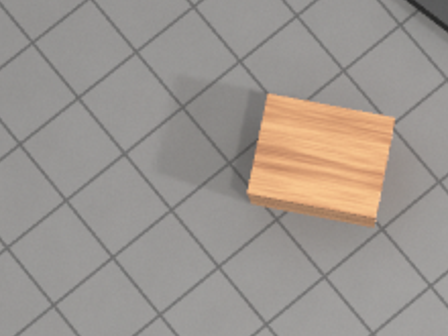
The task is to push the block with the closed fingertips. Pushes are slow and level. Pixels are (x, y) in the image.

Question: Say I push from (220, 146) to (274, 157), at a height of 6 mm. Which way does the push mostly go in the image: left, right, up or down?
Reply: right

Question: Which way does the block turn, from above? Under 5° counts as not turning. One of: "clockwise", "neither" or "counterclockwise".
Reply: neither
